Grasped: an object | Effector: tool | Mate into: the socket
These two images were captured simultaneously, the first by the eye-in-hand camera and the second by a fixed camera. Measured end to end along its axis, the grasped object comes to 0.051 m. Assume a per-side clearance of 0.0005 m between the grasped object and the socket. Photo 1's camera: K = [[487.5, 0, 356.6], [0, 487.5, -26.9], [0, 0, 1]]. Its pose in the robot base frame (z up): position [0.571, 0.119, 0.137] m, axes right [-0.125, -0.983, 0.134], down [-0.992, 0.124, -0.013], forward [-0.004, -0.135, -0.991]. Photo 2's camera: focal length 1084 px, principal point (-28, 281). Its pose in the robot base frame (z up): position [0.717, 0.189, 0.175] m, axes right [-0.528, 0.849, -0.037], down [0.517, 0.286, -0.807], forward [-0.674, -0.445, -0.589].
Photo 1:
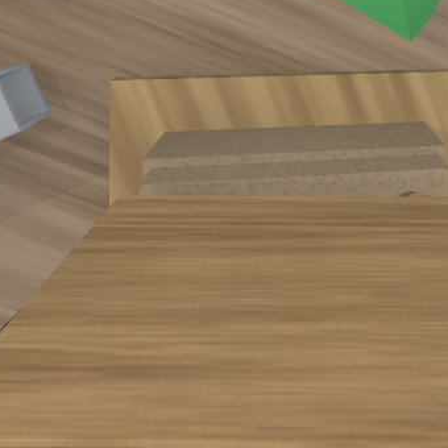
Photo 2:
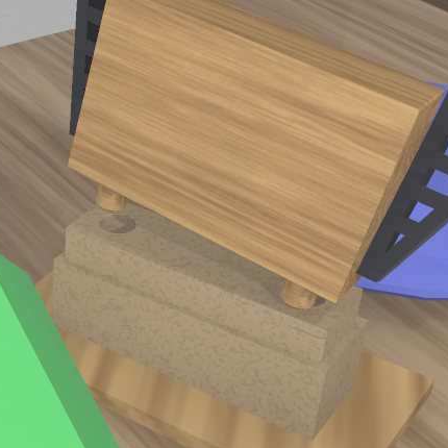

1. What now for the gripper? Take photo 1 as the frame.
Tilt the object's back end 8.4° right and 6.9° towards the camera, pivoting on its leading end. Shift the object 4.2 mm away from the camera. Then push it straight in.
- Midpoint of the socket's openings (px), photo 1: (300, 218)
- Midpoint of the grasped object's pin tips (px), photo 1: (302, 207)
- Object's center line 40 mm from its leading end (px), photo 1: (262, 400)
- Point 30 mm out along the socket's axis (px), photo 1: (304, 315)
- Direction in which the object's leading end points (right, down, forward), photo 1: [0.01, -0.11, 0.99]
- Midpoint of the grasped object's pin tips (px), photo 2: (198, 250)
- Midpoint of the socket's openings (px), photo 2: (207, 256)
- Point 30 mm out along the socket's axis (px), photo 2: (220, 139)
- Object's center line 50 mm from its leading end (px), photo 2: (268, 39)
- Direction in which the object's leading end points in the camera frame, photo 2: [-0.15, 0.80, 0.58]
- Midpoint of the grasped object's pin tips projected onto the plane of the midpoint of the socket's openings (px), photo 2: (197, 265)
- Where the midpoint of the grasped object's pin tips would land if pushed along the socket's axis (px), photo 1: (301, 198)
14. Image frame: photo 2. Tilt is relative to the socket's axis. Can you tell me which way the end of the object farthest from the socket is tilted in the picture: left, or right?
Right
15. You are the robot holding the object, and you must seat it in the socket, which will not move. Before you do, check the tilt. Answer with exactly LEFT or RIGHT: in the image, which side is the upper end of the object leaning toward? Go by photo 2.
RIGHT
